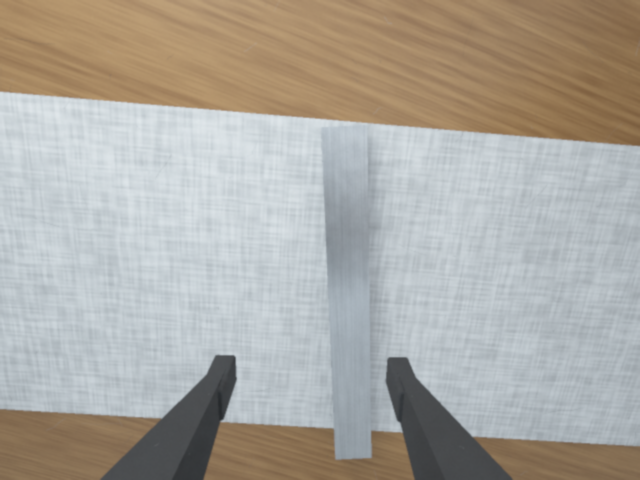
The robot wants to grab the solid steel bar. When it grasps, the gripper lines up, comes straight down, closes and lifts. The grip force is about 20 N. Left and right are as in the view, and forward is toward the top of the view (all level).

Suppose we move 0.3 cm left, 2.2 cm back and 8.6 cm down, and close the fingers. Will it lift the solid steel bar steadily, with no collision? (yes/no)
no

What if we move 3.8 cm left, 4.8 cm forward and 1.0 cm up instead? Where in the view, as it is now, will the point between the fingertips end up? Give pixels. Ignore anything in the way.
(209, 273)

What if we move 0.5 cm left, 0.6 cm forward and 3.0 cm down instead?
(303, 324)
